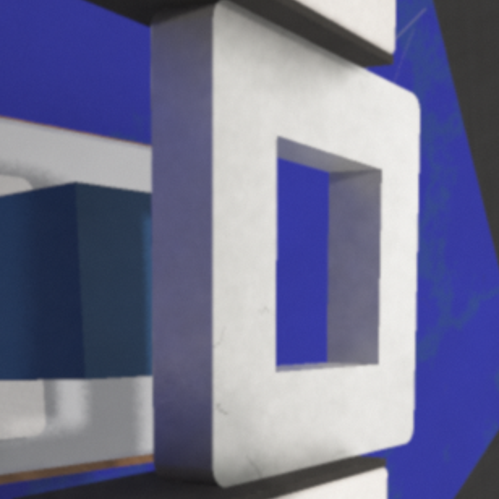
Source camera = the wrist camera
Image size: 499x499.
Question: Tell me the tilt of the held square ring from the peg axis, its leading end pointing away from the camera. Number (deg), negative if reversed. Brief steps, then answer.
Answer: If it were straight, the held square ring would be seen about 49° from end-on
It's seen about 58° from end-on
Its rear end leans 58 - 49 = 9° away from the camera, so its leading end points towards the camera
So: -9
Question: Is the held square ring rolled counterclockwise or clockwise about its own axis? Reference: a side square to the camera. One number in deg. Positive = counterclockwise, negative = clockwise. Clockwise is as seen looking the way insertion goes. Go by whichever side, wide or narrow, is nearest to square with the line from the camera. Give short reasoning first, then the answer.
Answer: Across its leading end, its midline runs from (275, 456) to (278, 61)
Square to the camera, that would run from (282, 454) to (271, 58)
So it's rolled about 4° clockwise
So: -4
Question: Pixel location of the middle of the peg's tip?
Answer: (155, 284)
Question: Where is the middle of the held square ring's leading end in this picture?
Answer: (277, 262)
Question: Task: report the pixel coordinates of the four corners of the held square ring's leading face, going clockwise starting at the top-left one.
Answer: (147, 3), (369, 102), (364, 437), (150, 483)
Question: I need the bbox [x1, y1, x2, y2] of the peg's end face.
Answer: [75, 181, 223, 379]
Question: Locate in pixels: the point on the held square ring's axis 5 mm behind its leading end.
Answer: (321, 262)
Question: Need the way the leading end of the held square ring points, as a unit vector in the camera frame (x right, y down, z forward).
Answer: [-0.90, -0.06, 0.44]
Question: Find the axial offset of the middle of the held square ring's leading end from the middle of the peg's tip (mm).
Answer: 17.3 mm
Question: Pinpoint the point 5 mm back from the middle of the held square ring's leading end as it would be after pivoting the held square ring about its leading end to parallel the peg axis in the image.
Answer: (317, 258)
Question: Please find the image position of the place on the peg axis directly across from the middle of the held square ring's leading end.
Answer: (277, 273)
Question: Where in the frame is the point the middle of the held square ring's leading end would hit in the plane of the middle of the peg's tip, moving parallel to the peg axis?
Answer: (154, 274)
